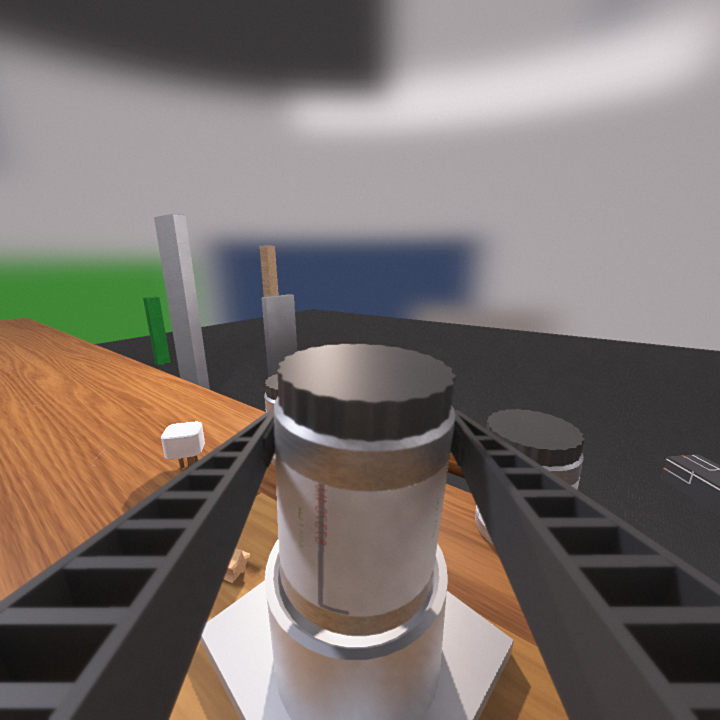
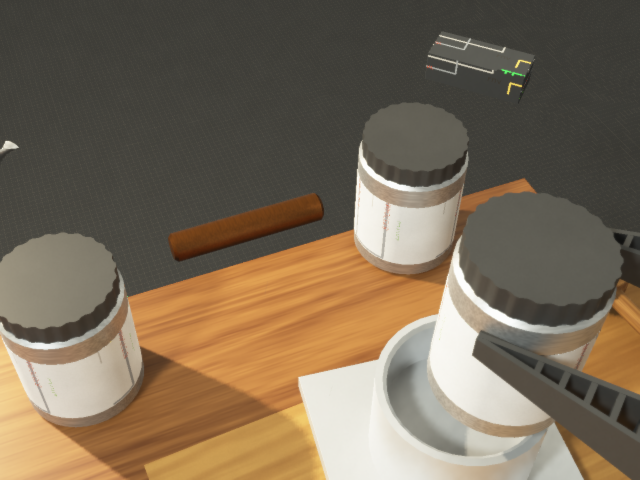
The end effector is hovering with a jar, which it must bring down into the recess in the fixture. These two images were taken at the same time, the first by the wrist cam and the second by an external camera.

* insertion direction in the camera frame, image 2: [-0.01, 0.68, 0.74]
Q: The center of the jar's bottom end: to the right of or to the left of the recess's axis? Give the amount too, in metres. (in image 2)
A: right, 0.0133 m
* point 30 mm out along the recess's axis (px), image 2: (473, 347)
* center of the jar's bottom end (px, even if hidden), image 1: (356, 559)
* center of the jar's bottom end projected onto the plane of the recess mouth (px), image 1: (356, 585)
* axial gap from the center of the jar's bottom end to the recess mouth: 0.0149 m
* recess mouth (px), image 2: (464, 384)
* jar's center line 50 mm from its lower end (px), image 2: (520, 308)
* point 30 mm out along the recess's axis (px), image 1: (355, 507)
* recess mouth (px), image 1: (356, 560)
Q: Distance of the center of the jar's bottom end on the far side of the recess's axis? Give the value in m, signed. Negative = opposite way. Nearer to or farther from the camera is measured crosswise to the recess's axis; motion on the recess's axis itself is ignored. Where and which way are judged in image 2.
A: -0.0021
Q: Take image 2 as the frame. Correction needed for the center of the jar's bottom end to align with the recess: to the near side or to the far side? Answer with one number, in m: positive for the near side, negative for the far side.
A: -0.0021
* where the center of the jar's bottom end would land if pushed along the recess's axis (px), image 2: (491, 396)
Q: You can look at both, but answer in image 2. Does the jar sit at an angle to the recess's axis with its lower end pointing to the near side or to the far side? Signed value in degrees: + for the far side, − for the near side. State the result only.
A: -2.7
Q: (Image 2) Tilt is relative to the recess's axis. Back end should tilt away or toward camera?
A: toward
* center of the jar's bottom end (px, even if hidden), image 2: (496, 378)
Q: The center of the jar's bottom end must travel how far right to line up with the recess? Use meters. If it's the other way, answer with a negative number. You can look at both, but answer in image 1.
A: 0.0000
